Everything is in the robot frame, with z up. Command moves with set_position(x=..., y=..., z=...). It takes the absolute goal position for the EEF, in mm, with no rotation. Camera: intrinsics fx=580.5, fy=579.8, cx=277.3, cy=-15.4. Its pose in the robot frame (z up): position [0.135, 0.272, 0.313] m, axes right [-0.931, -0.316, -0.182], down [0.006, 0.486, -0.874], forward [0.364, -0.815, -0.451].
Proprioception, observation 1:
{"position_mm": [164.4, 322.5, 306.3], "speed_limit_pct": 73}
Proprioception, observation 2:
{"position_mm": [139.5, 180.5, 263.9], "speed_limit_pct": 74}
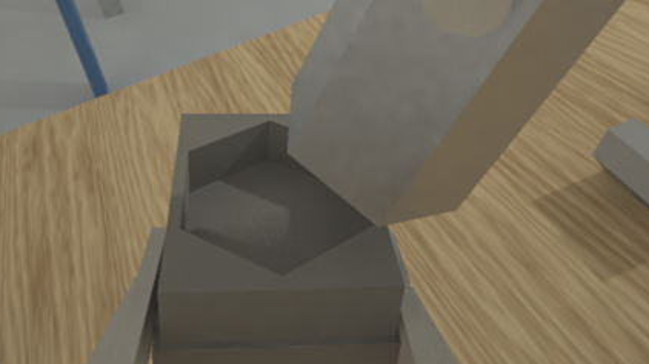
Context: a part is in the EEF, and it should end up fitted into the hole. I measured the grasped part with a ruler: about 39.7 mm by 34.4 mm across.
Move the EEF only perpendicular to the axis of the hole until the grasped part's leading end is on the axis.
set_position(x=157.7, y=182.0, z=267.9)
